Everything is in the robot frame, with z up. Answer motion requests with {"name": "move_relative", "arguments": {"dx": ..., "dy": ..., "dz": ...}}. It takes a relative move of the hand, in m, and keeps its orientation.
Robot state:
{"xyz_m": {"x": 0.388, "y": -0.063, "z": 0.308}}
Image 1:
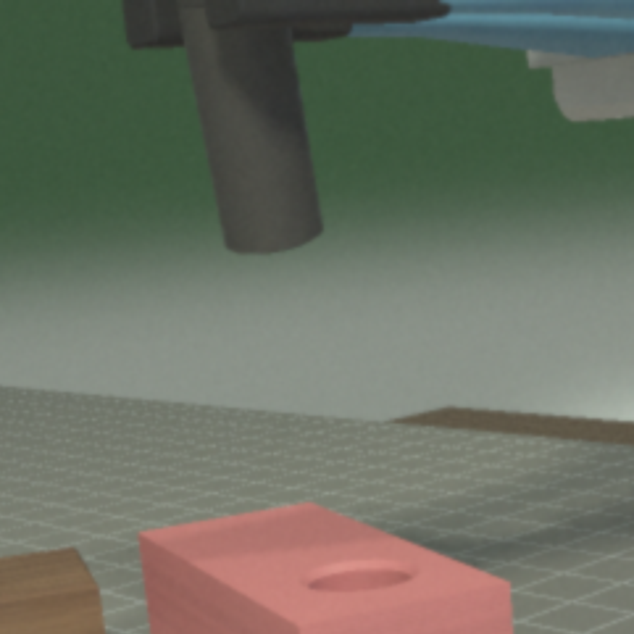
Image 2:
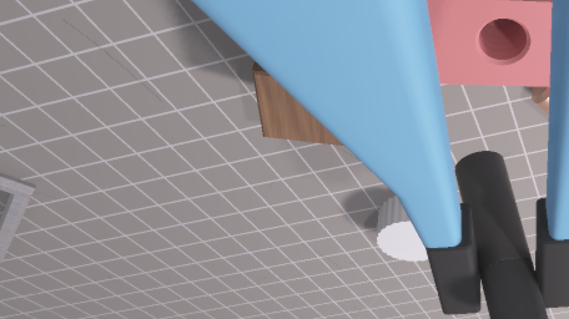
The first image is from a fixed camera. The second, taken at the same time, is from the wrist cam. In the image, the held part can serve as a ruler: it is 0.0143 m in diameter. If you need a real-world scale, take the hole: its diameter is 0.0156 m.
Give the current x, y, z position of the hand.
{"x": 0.388, "y": -0.063, "z": 0.308}
